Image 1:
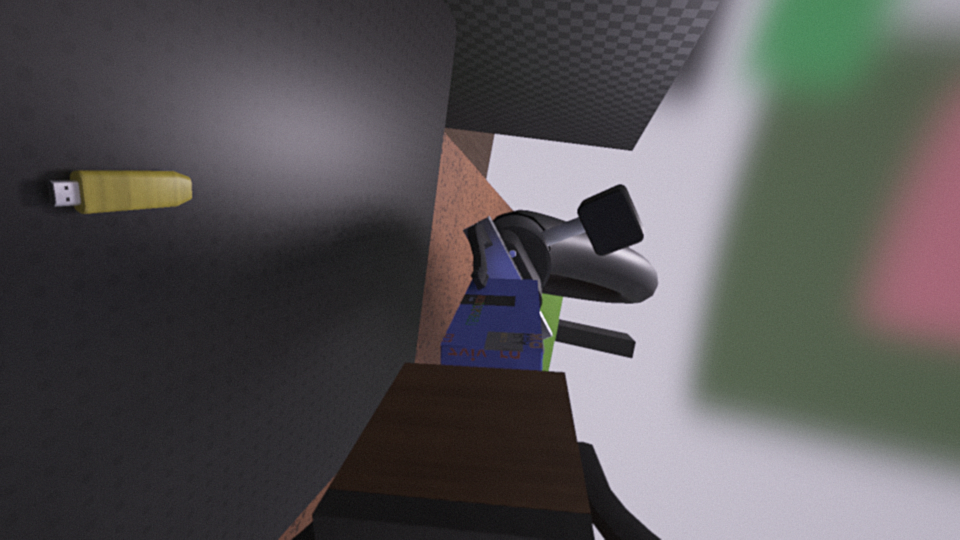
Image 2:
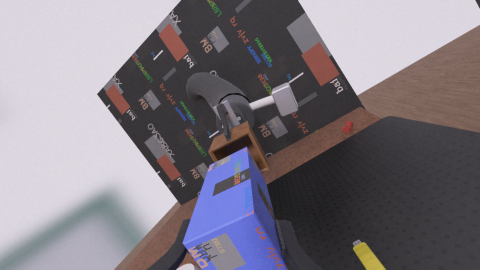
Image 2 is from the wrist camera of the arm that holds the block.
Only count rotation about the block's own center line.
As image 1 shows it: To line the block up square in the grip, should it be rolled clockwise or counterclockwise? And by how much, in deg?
Counterclockwise, 29 degrees

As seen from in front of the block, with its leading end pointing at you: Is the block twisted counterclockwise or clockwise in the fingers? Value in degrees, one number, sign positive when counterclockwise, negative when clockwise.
-29

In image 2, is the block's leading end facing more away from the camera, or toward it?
Away

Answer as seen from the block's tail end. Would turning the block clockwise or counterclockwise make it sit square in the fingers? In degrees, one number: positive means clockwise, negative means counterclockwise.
+29
